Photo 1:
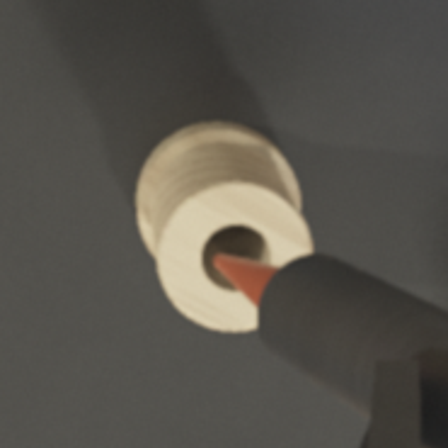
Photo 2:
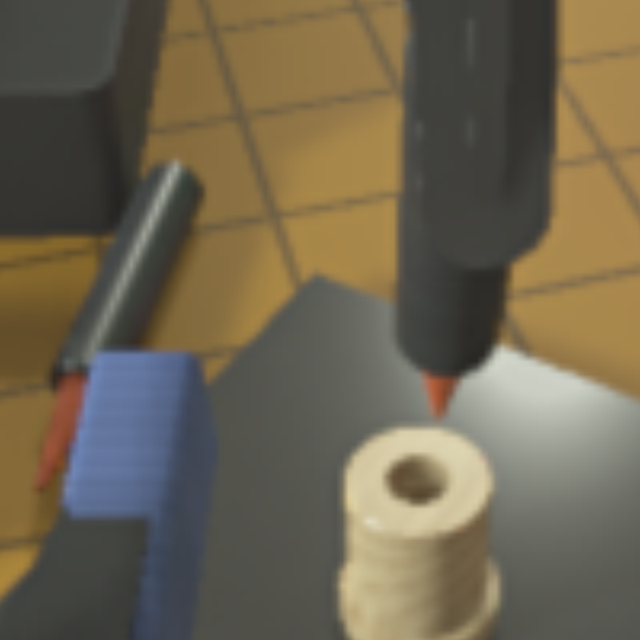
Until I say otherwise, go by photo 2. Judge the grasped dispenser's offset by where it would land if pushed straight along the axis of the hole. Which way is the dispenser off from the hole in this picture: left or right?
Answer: right

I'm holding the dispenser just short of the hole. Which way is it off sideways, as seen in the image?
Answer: Right.

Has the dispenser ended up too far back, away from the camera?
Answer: Yes

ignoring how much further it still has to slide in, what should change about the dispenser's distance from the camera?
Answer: make it closer

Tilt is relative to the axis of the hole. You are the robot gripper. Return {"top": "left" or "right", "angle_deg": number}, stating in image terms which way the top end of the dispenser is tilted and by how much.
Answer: {"top": "right", "angle_deg": 2}

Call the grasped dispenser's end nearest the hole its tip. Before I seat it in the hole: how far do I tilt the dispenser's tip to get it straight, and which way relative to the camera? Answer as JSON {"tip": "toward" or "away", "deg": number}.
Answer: {"tip": "toward", "deg": 19}

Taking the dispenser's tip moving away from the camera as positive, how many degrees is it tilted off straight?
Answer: 19°

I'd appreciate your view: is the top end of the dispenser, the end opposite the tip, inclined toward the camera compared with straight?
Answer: Yes
